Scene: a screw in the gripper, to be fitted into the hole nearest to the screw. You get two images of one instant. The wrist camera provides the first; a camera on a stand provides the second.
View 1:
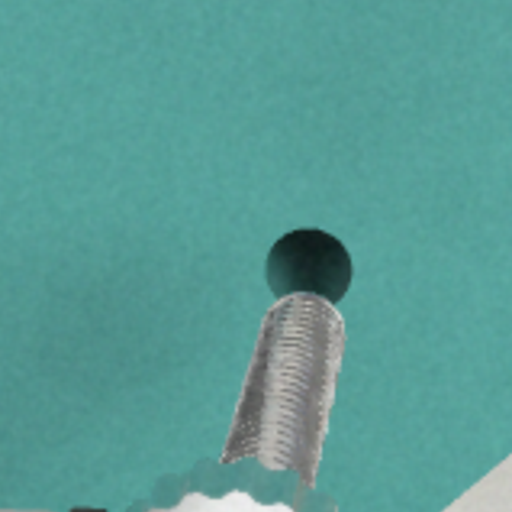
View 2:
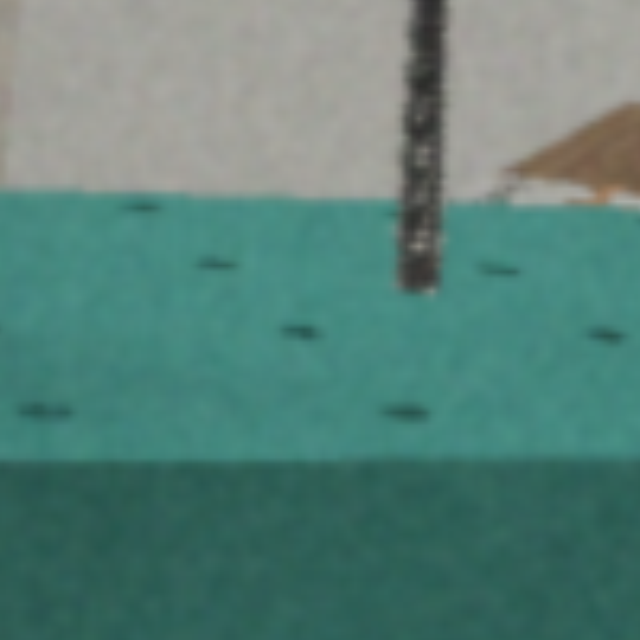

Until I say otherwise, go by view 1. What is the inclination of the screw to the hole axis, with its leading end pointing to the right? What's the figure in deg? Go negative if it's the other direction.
4
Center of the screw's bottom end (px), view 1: [304, 330]
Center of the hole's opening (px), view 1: [308, 270]
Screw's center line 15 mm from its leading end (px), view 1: [279, 424]
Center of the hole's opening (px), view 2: [404, 412]
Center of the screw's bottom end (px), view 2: [417, 290]
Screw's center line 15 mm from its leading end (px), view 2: [424, 134]
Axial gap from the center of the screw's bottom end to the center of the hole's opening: 11.9 mm
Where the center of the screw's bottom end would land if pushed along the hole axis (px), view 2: [404, 411]
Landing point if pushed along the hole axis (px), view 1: [308, 267]
